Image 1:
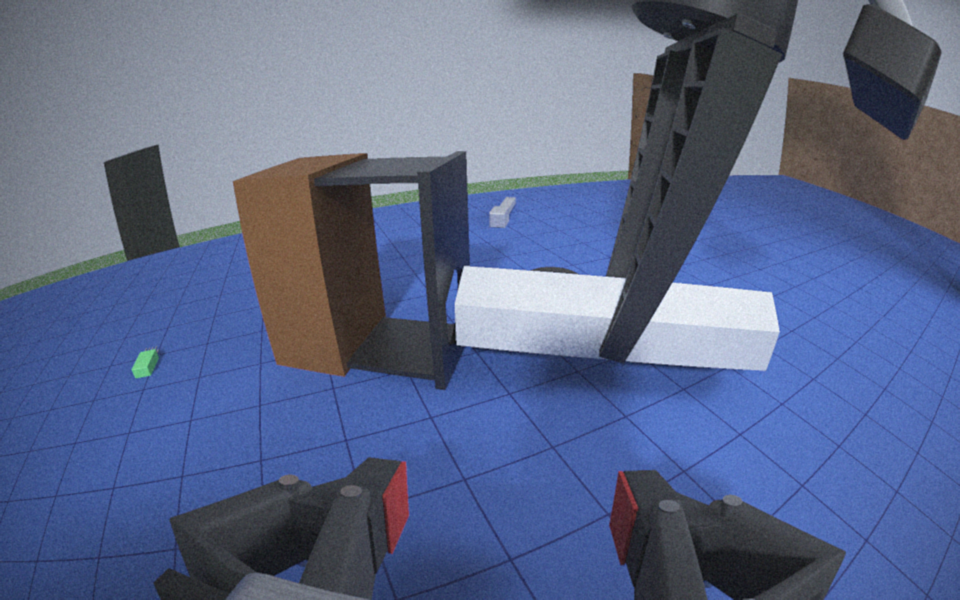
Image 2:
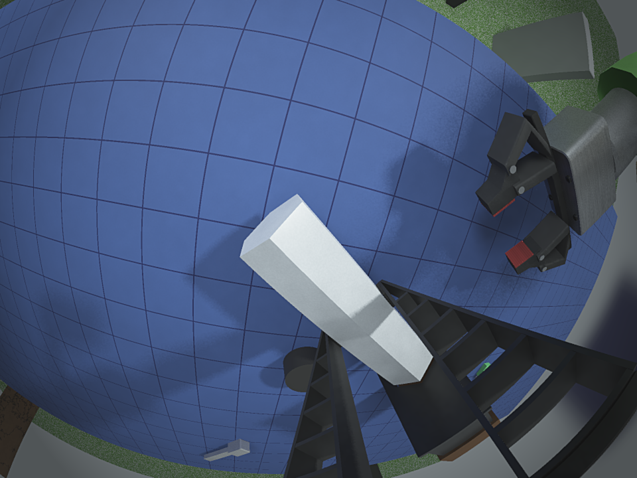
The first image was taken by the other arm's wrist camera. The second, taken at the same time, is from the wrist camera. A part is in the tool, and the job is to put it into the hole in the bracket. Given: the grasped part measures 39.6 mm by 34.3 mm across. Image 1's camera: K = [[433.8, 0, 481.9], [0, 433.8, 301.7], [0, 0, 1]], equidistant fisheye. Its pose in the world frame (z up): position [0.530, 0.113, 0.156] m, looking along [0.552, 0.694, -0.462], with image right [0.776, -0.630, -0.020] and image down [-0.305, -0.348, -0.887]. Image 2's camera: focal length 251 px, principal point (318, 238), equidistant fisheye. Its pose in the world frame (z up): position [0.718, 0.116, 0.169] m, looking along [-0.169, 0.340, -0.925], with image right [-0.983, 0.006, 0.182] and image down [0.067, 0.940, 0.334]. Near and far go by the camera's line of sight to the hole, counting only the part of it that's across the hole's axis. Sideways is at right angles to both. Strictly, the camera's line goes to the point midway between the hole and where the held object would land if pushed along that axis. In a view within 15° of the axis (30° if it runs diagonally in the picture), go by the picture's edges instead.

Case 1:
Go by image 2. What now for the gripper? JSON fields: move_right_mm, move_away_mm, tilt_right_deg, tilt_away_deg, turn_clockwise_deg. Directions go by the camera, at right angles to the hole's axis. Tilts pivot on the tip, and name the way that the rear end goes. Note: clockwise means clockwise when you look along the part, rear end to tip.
{"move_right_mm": 0.0, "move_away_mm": 0.2, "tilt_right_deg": 0, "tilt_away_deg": 0, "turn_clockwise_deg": 0}
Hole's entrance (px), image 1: (457, 306)
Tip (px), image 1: (465, 306)
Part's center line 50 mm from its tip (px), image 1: (575, 315)
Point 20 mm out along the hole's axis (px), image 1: (500, 309)
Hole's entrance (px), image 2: (409, 363)
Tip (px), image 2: (407, 361)
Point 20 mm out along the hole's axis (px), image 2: (398, 353)
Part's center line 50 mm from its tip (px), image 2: (374, 330)
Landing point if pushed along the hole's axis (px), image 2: (409, 363)
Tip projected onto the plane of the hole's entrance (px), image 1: (457, 305)
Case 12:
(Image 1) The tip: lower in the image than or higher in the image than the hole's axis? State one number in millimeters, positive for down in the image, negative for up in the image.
-0.2
